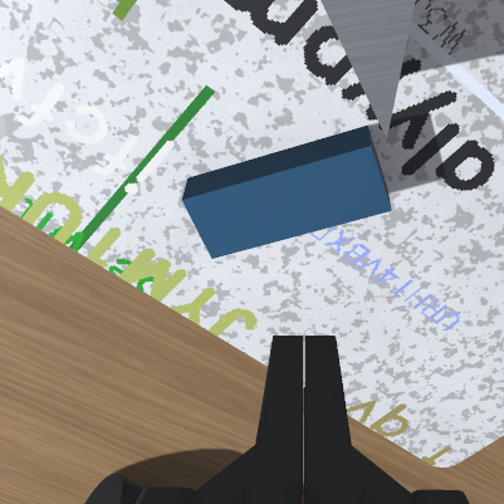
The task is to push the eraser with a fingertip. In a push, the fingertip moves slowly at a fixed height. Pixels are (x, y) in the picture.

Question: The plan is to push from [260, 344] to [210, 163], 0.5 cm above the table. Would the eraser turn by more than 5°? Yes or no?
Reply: Yes
